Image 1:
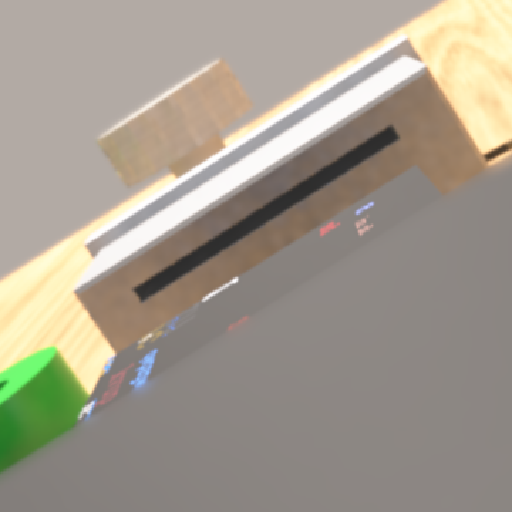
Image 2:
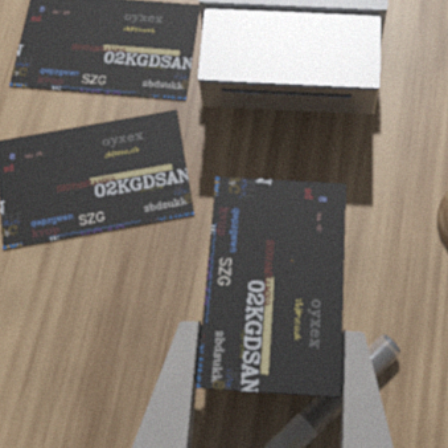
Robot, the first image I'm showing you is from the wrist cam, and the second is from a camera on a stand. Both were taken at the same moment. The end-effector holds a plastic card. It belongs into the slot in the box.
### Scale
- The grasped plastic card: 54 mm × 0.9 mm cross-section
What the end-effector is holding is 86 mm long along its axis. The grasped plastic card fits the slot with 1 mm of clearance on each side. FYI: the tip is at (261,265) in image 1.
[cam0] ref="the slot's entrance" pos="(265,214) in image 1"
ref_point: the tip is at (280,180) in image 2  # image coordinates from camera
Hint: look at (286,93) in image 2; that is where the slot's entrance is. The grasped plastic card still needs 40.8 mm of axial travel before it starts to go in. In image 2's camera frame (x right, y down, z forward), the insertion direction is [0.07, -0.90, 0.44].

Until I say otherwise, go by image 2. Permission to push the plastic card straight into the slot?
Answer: Yes. It's lined up and straight, so slide it straight in.
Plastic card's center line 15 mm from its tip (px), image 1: (259,290)
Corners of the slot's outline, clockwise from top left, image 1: (132,289), (391,125), (399,138), (141,302)
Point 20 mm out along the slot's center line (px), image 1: (264,236)
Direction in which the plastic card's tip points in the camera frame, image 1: [0.01, -0.13, 0.99]
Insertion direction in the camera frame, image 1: [0.00, -0.13, 0.99]
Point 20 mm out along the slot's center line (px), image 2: (284,135)
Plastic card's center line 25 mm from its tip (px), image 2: (277,237)
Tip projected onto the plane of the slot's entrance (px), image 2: (285,93)
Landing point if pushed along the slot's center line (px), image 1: (263,215)
